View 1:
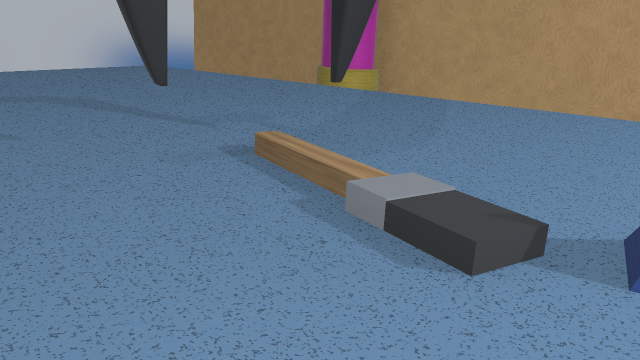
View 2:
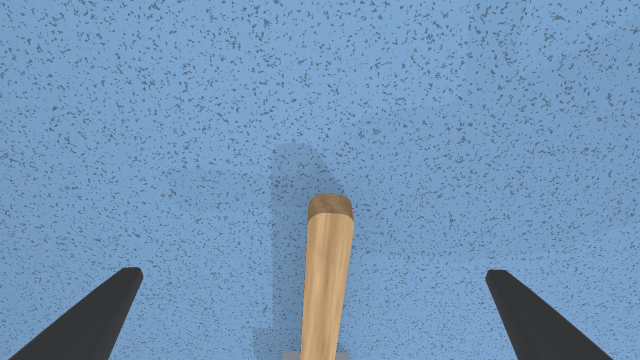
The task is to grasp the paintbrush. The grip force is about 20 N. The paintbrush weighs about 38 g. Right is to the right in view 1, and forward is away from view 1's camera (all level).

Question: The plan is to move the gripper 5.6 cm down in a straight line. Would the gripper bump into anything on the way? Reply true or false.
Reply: true
